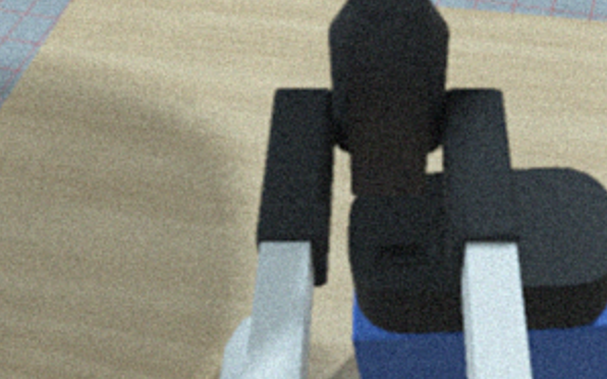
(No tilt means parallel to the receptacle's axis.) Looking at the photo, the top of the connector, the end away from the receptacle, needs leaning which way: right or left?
left
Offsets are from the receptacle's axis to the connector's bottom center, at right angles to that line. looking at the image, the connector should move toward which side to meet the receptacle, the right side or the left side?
the right side
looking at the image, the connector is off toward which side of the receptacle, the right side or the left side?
the left side
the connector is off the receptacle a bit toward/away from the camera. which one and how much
toward, 9 mm
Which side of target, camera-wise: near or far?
Near.
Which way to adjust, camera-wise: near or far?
Far.
